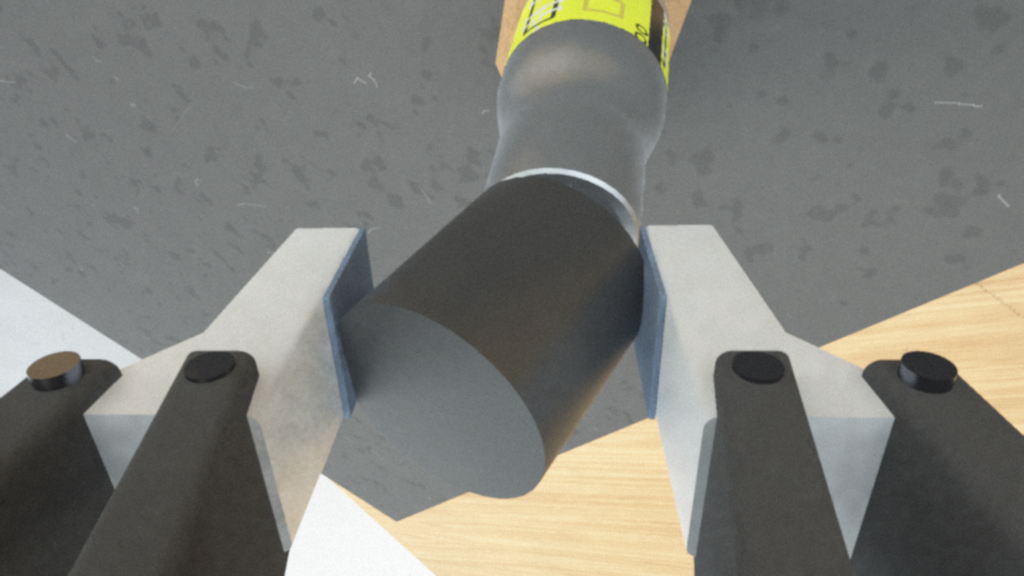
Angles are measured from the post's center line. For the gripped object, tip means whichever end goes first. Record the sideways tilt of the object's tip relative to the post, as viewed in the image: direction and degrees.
Right, 22°
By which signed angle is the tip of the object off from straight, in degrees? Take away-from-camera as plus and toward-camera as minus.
+5°
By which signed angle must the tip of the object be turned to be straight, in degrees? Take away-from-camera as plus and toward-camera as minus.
-5°
